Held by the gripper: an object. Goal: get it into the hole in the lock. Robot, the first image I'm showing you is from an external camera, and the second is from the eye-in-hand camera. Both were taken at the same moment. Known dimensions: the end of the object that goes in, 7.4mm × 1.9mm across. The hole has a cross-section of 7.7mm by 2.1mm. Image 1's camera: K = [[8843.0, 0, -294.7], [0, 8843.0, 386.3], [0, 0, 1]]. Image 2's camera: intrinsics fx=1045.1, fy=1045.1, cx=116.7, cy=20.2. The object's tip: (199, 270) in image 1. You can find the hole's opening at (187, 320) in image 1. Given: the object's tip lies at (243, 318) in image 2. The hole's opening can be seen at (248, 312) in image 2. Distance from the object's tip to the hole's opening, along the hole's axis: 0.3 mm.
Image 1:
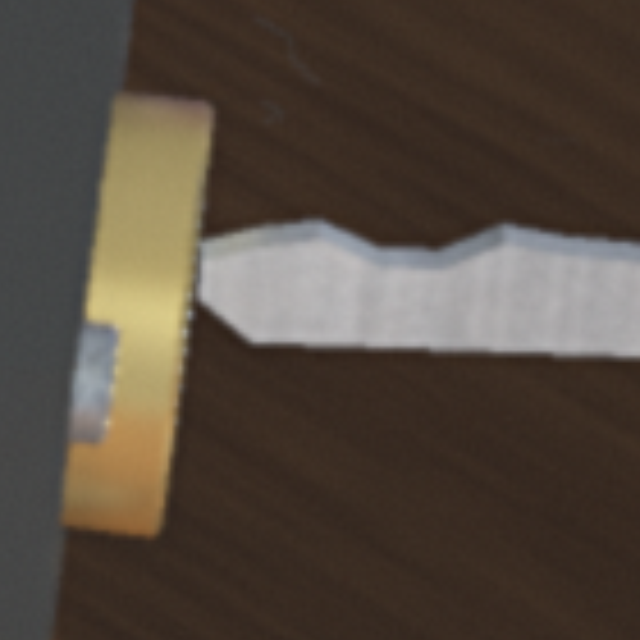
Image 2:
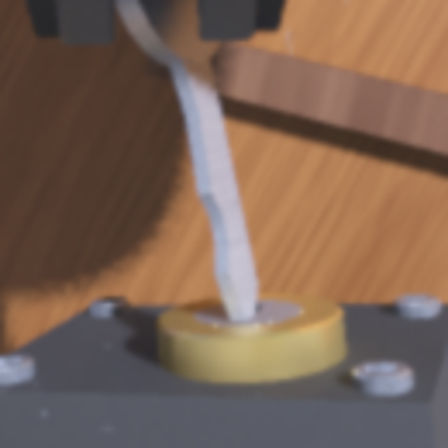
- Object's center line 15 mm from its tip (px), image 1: (484, 281)
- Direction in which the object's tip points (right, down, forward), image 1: [-1.00, -0.04, -0.03]
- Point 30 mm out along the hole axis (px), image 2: (225, 74)
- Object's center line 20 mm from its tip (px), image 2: (208, 155)
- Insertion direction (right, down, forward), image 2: [0.09, 0.99, -0.06]
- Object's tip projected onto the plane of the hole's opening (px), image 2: (243, 320)
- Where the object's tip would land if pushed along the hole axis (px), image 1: (193, 269)
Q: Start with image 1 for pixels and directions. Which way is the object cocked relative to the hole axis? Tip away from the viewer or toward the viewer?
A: Toward
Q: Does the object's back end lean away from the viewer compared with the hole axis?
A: Yes
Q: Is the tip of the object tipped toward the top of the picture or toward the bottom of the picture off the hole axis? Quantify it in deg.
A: 5 degrees down
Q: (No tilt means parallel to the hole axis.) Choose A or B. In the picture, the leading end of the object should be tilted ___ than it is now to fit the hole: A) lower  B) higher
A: B
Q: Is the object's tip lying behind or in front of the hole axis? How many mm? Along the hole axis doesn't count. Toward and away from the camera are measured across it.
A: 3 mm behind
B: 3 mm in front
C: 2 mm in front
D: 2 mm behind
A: B
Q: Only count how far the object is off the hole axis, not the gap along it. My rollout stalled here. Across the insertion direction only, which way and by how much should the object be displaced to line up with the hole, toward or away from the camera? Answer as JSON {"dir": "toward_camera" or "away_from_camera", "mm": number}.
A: {"dir": "away_from_camera", "mm": 3}
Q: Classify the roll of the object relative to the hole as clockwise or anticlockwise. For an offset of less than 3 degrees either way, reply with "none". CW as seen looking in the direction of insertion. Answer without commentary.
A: Clockwise
